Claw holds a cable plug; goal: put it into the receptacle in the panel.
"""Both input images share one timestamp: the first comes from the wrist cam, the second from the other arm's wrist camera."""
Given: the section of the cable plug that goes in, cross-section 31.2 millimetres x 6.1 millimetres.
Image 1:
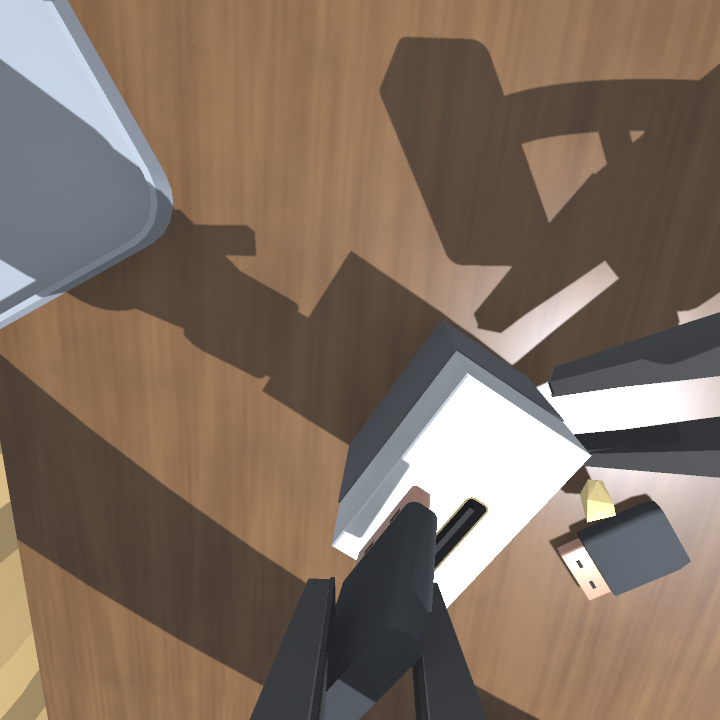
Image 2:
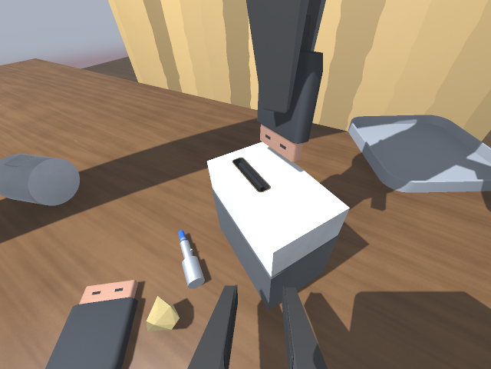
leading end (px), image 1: (393, 525)
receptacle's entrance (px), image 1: (447, 538)
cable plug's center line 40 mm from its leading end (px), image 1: (369, 645)
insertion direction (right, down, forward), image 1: [0.07, -0.29, 0.95]
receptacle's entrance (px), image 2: (250, 173)
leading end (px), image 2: (278, 149)
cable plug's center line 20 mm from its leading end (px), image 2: (282, 114)
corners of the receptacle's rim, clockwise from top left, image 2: (231, 160), (241, 157), (270, 187), (259, 192)
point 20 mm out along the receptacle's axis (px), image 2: (248, 142)
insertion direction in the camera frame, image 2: [0.02, 0.73, 0.68]
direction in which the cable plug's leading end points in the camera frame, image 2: [-0.04, 0.80, 0.59]
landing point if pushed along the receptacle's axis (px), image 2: (277, 160)
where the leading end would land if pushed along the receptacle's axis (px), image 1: (393, 508)
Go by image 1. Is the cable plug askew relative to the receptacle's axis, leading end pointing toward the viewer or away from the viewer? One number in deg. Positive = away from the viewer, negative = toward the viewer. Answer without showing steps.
0.9
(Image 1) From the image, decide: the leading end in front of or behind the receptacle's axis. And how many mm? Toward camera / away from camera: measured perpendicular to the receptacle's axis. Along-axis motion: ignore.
in front, 12 mm
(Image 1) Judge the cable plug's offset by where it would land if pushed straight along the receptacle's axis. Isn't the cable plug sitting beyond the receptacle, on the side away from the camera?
No
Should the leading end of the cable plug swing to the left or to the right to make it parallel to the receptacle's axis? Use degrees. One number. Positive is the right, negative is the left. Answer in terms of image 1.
-7.2
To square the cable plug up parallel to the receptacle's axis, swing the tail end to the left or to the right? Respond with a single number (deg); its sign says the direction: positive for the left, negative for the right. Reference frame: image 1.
-7.2
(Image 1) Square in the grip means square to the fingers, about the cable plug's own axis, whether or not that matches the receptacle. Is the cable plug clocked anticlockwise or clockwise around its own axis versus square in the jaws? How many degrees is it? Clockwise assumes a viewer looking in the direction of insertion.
clockwise, 31.7°
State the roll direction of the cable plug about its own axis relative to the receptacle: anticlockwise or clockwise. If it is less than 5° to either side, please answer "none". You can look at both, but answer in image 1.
none
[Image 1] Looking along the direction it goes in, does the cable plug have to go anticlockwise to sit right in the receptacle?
No
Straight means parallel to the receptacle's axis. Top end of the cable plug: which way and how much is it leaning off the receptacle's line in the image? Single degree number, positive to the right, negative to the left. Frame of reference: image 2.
2.9°
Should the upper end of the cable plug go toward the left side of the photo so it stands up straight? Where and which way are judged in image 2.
Yes
